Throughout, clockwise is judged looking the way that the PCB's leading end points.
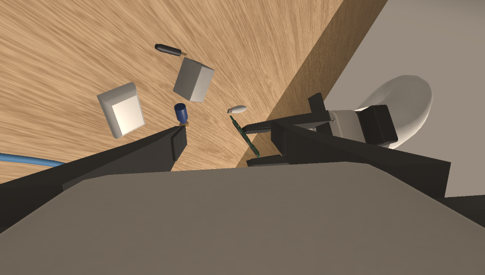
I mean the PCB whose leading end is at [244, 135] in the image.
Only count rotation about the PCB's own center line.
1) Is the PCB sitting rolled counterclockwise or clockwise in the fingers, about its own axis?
Clockwise
